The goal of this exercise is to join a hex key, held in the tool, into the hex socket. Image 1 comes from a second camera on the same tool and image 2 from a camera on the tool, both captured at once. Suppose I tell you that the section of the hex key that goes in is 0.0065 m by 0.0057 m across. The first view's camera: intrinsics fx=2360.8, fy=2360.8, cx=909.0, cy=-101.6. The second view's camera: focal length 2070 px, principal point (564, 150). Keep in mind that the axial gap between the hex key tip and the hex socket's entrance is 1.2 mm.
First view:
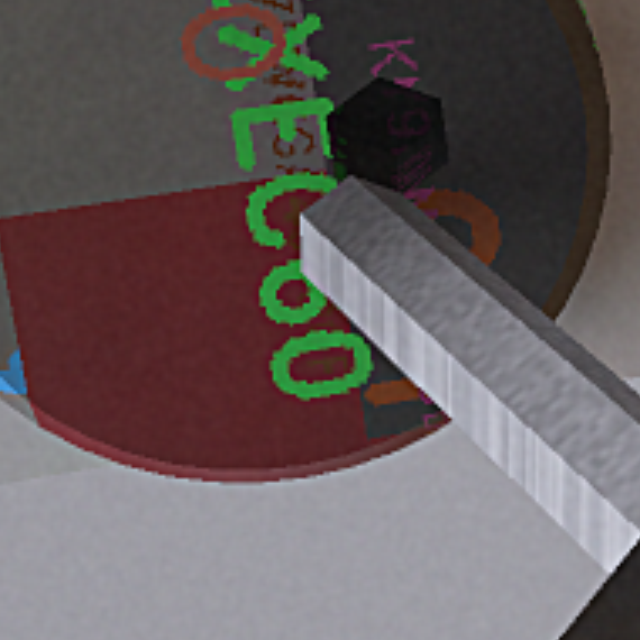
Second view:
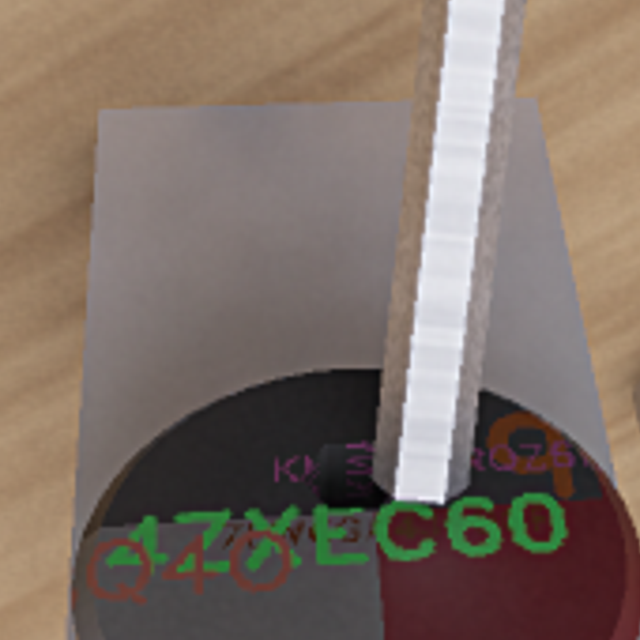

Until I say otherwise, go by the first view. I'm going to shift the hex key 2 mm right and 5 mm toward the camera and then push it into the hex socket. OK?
Not yet. Swing the hex key's rear end 24 degrees left and 3 degrees toward the camera, pivoting on its tip. Twist it 6 degrees counterclockwise, as seen from its rear end. Then make that move, and slide it straight in.
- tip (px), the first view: (348, 229)
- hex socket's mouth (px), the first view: (387, 138)
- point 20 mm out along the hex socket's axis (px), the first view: (385, 272)
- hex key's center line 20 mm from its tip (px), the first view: (517, 382)
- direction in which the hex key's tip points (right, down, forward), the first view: [-0.58, -0.25, 0.78]
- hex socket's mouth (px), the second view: (352, 475)
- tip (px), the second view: (418, 488)
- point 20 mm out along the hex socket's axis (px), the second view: (354, 256)
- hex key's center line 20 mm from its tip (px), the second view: (451, 206)
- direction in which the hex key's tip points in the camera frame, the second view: [-0.12, 0.96, 0.24]
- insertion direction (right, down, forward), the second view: [-0.07, 0.79, 0.61]
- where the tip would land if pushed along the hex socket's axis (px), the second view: (418, 500)
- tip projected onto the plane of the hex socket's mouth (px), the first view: (349, 221)
